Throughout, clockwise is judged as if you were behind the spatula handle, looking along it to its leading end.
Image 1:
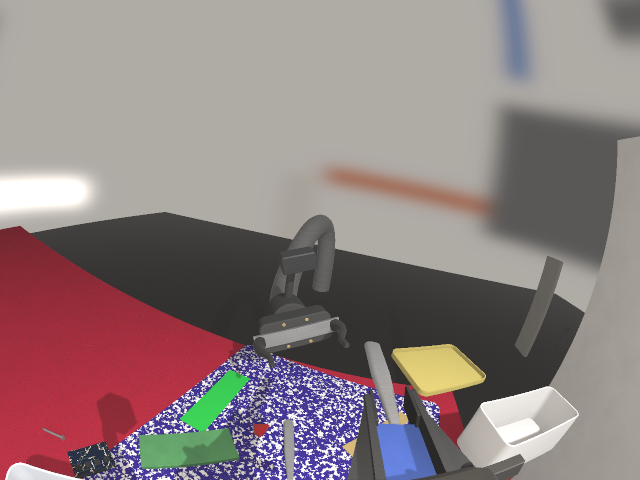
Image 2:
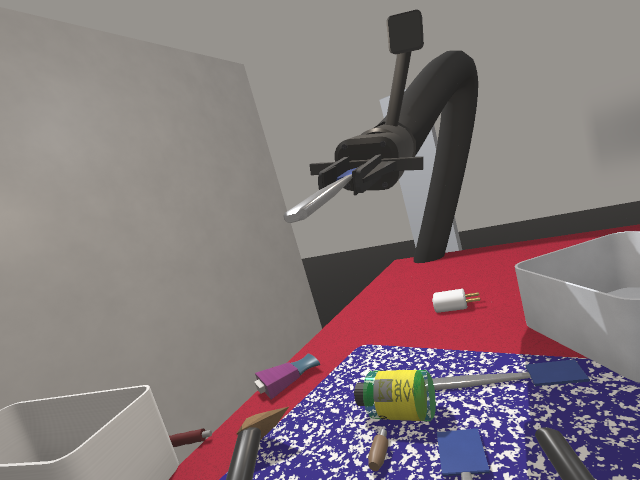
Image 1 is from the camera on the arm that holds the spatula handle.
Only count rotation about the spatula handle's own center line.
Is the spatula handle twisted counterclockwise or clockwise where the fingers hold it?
clockwise
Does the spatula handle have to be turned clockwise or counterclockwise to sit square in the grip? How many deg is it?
13° counterclockwise
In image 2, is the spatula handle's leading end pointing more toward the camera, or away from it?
toward
